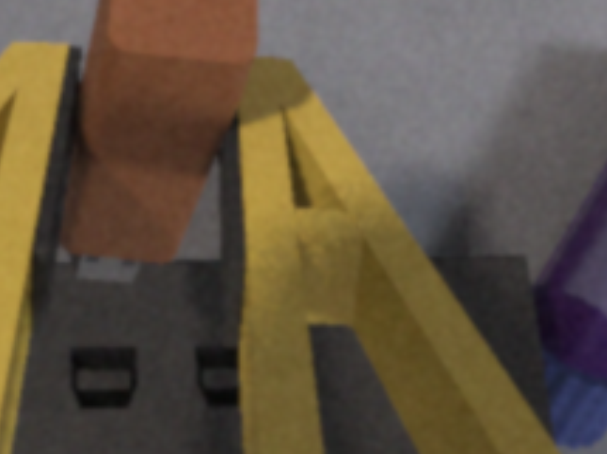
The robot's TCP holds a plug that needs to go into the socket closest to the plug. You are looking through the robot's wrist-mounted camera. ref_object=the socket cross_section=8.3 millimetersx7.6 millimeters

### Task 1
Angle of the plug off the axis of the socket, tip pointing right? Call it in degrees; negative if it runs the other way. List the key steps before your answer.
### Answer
Tip at [106, 245]
50 mm back along its center line: [179, 5]
If it were straight, that would be at [99, 3]
The difference has a component of 80.0 px right
At about 13.51 px/mm, that's 80.0 / 13.51 = 5.9 mm
Its tail end leans asin(5.9 / 50) = 7° that way, so its tip points left
Answer: -7
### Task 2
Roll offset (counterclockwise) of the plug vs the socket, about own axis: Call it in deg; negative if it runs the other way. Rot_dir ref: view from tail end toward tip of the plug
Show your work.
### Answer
Across its tip, its midline runs from [66, 241] to [146, 250]
Matched to the socket, that would run from [66, 244] to [146, 247]
So it's rolled about 5° clockwise
Answer: -5
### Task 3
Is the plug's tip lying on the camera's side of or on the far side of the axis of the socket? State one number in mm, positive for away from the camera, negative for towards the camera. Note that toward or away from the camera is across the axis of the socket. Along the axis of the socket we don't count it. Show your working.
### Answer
Tip at [106, 245], socket at [103, 377]
Gap along the axis ≈ 42.0 mm
Pushed straight in, it lands at [109, 369]
Its miss has a component of 8.6 px away from the camera
Scale that way ≈ 8.16 px/mm
Offset = 8.6 / 8.16 = 1.1 mm
Answer: 1.1
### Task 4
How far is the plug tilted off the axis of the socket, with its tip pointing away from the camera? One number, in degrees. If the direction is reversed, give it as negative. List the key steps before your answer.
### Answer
If it were straight, the plug would be seen about 21° from end-on
It's seen about 21° from end-on
Its tail end leans 21 - 21 = 0°
Answer: 0
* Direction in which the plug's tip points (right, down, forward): [-0.10, 0.53, 0.84]
